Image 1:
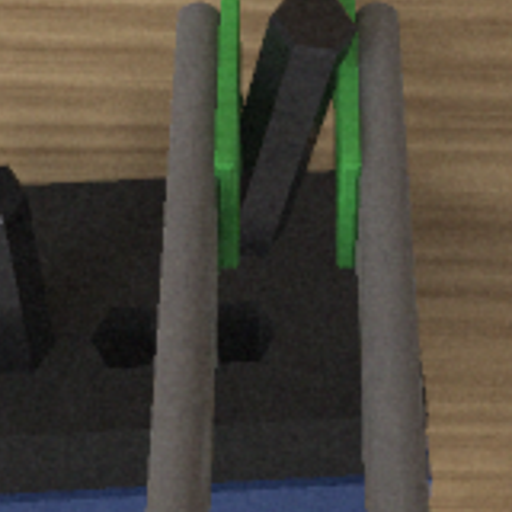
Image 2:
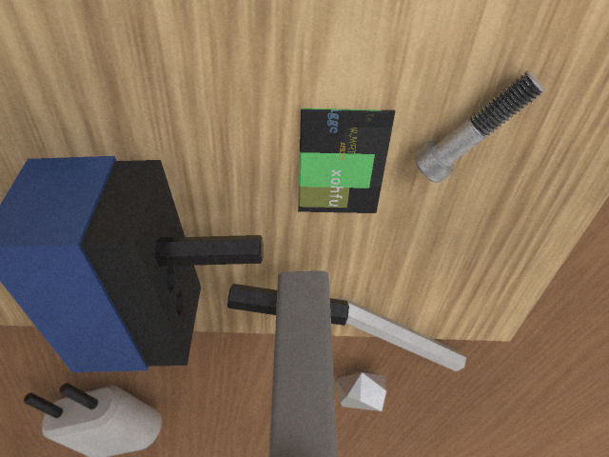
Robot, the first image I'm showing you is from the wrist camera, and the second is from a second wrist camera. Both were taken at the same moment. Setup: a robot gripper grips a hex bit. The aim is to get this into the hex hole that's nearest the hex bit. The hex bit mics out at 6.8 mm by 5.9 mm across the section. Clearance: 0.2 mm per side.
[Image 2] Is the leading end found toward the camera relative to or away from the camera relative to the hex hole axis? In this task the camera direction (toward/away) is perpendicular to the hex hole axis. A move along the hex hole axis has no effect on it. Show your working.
Image 2: leading end at (229, 295), hex hole at (179, 302)
Image 1: leading end at (246, 228), hex hole at (240, 331)
Let g be the gap along the axis, d the offset away from image 2's camera, and s the offset downward in image 2
s ≈ -1.7 mm
In image 2 it looks 13.1 mm out along the axis: 0.96 g + 0.27 d = 13.1
In image 1 it looks 1.0 mm across the axis (right is positive): 0.81 d + 0.58 s = 1.0
Solving: g = 13.0 mm, d = 2.5 mm
Answer: Away

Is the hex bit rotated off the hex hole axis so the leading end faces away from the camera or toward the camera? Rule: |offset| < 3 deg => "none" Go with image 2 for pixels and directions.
Toward

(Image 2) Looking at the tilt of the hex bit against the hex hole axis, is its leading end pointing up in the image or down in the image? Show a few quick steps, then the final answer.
Leading end at (229, 295)
30 mm back along its center line: (338, 311)
If it were straight, that would be at (340, 292)
The difference has a component of 19.2 px down in the image
At about 3.72 px/mm, that's 19.2 / 3.72 = 5.2 mm
Its rear end leans asin(5.2 / 30) = 10° that way, so its leading end points up in the image
Answer: Up

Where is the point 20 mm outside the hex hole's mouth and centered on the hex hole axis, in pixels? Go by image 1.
(235, 209)

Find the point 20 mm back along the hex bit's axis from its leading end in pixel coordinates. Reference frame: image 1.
(285, 107)

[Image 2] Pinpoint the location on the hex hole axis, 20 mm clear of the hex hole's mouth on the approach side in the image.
(254, 301)

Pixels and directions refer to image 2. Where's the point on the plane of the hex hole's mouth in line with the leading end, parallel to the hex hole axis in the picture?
(182, 296)

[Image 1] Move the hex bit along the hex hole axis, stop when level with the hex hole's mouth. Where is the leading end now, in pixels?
(249, 304)
